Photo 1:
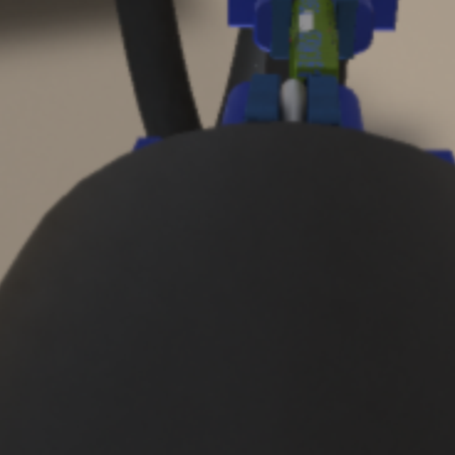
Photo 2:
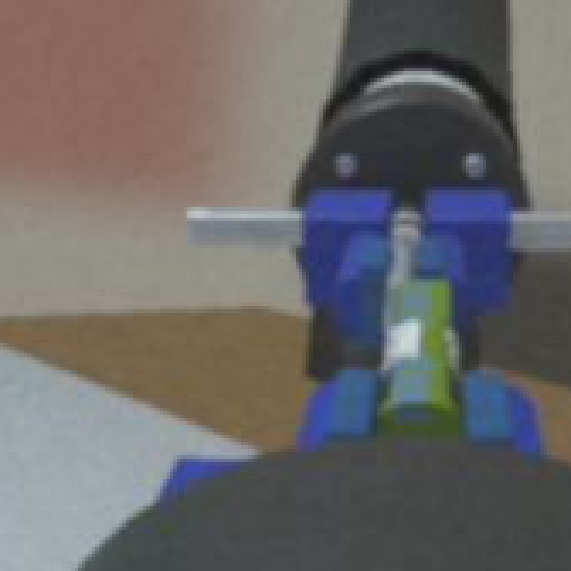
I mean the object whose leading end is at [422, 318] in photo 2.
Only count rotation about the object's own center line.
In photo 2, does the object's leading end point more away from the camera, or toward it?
Away
